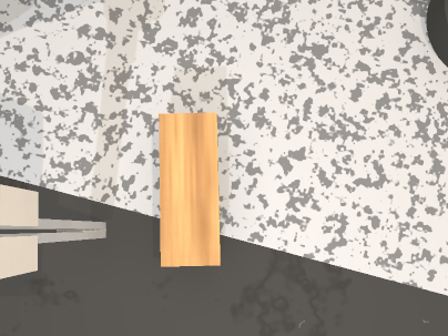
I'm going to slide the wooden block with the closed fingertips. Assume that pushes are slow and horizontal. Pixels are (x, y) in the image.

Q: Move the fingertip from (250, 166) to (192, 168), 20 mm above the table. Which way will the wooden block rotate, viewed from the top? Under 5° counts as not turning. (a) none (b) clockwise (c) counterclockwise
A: c
